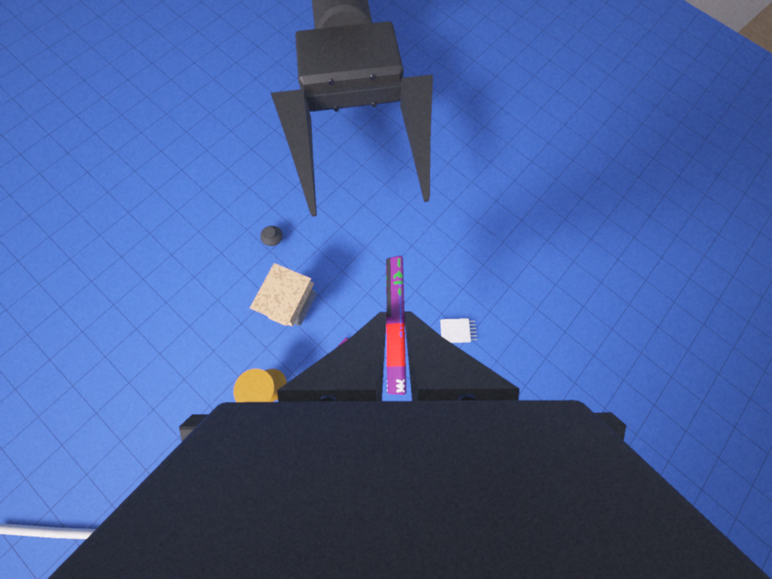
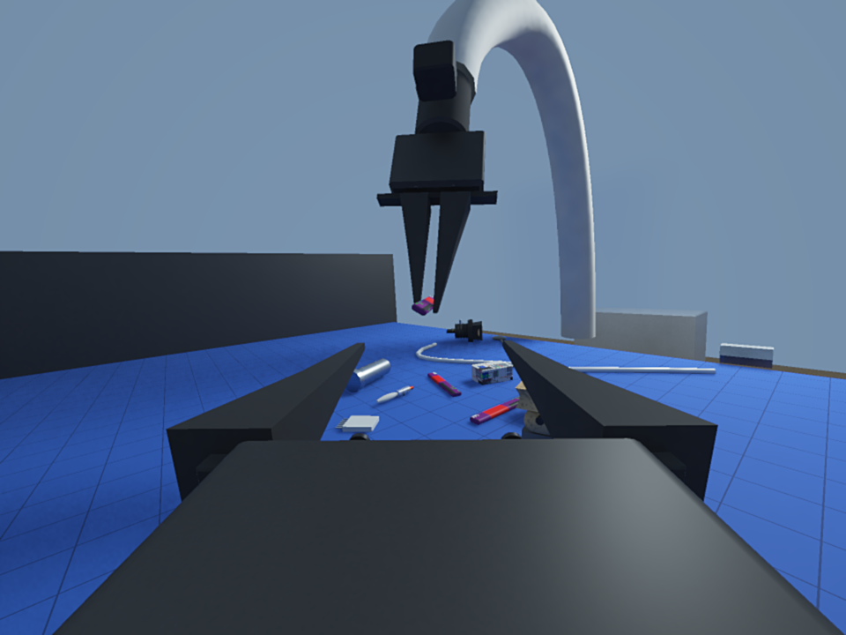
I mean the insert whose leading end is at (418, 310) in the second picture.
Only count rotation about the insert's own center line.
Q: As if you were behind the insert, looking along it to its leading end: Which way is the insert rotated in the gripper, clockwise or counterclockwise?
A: counterclockwise

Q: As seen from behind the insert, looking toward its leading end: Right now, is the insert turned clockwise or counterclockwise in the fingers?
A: counterclockwise

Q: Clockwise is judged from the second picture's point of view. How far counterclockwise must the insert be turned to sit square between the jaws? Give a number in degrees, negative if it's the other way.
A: +29

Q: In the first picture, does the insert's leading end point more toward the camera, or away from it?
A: away

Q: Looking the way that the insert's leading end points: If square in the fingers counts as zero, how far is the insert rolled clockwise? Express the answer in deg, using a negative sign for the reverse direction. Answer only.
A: -29

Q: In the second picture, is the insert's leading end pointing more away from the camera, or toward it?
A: toward
